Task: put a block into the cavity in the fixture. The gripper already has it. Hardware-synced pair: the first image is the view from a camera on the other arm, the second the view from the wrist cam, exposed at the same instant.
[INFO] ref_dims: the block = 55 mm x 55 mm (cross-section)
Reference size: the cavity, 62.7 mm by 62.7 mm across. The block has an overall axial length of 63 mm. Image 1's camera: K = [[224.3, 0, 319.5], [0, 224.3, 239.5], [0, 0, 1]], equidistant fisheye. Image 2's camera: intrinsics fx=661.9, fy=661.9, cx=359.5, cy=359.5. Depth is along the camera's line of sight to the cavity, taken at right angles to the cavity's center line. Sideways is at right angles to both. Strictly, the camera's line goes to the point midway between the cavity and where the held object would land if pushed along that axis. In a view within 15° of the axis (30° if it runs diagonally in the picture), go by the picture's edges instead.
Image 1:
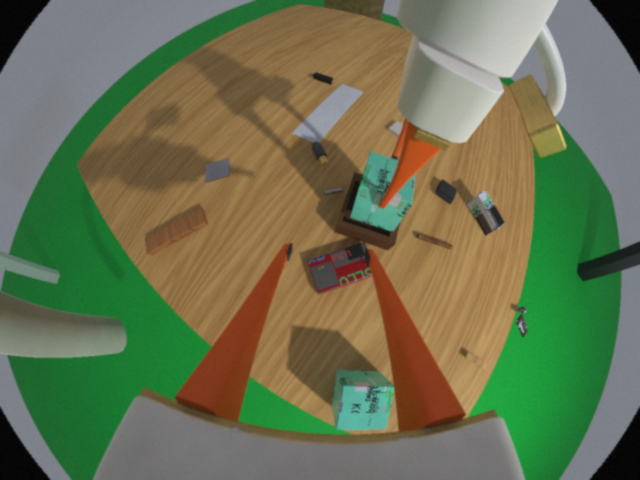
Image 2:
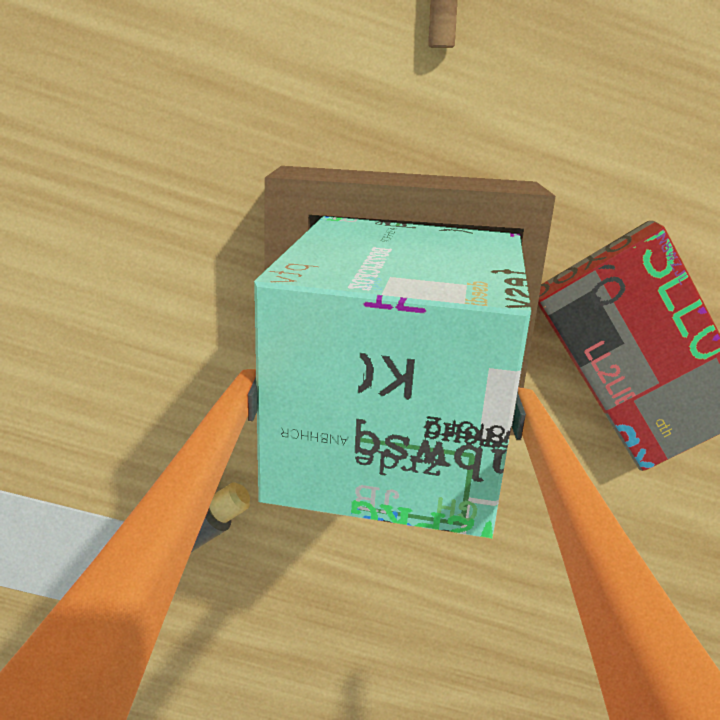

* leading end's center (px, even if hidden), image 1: (376, 207)
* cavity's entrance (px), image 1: (372, 207)
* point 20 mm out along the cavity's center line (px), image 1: (375, 200)
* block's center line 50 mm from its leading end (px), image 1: (387, 182)
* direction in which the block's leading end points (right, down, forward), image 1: [-0.03, 0.41, 0.91]
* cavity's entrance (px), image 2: (406, 323)
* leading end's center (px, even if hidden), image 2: (411, 316)
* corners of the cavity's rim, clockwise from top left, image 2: (308, 214), (524, 228), (495, 420), (303, 406)
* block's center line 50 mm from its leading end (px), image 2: (387, 391)
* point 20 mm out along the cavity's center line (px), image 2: (407, 347)
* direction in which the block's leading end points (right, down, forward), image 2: [0.18, -0.41, 0.89]
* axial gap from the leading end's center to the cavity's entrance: 5.9 mm
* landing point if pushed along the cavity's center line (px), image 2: (411, 309)
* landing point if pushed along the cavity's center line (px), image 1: (375, 209)
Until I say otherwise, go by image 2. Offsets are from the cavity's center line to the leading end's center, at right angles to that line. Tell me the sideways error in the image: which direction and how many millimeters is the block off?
Right, 1.5 mm
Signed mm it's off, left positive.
-1.5 mm
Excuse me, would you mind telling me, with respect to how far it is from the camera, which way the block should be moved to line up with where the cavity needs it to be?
Farther from the camera
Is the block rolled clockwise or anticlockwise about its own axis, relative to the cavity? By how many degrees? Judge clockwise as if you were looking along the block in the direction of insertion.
0 deg
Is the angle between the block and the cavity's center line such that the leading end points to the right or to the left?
right
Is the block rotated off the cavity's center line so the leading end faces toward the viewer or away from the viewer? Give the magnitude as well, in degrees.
toward, 1 deg
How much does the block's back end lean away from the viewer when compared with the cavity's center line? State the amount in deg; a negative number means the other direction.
1
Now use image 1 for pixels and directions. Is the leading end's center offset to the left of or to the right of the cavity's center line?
right
